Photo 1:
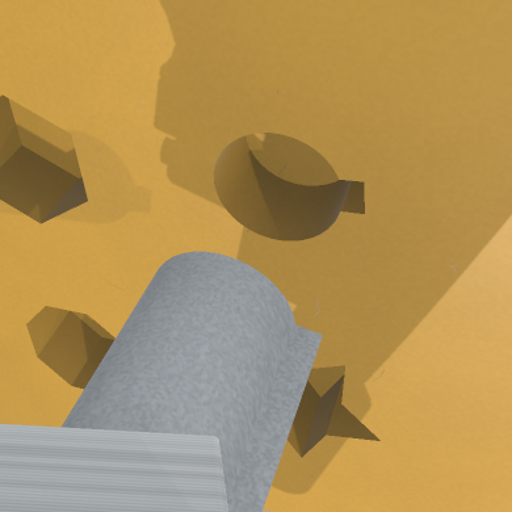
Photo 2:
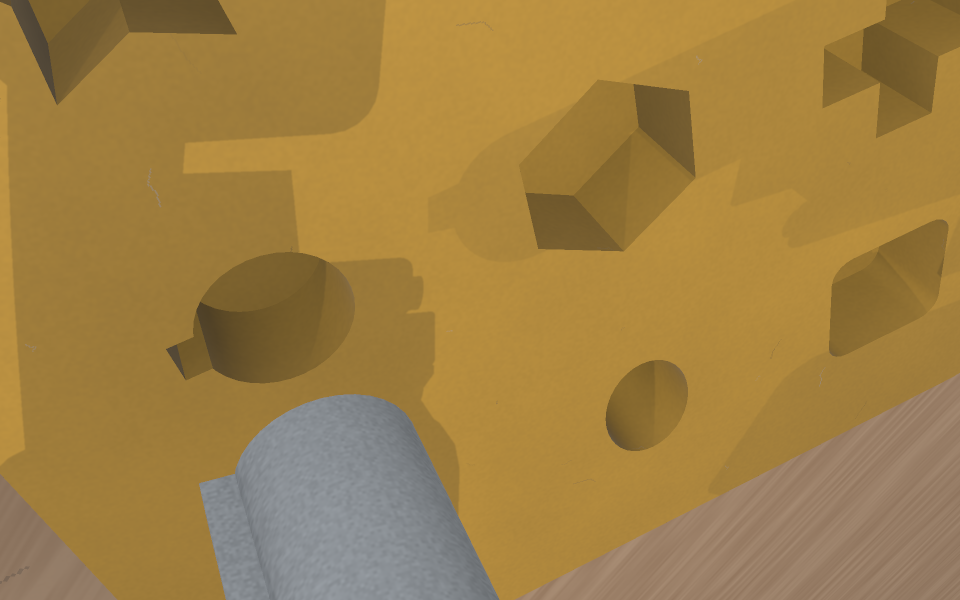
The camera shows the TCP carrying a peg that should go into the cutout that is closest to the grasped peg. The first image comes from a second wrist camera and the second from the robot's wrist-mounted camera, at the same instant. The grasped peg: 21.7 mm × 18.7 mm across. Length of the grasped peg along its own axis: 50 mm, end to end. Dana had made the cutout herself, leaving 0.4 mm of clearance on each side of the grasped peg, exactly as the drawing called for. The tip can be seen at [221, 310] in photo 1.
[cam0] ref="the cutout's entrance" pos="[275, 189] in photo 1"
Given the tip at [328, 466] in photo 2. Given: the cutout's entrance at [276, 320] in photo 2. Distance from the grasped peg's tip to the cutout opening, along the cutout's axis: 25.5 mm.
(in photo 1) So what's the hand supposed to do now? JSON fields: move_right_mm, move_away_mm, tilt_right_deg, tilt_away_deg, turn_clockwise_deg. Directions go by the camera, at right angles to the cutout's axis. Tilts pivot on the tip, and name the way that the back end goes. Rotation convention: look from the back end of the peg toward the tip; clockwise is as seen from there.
{"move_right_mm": -0.7, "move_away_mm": -0.7, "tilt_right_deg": 0, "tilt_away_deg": 0, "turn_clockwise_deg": -15}
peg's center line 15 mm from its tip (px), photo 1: [176, 401]
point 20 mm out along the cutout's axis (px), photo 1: [232, 275]
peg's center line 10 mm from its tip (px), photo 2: [357, 542]
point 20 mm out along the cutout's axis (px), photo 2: [320, 433]
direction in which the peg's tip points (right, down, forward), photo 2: [-0.38, -0.58, 0.72]
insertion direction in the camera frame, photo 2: [-0.38, -0.58, 0.72]
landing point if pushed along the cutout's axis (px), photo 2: [271, 315]
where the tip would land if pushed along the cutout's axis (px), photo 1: [278, 194]
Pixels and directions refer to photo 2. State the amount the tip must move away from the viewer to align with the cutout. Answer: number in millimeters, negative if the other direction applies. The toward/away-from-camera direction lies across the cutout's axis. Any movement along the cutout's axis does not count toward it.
0.9
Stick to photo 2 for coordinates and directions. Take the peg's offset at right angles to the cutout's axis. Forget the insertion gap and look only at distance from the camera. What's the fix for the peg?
Move it away from the camera.
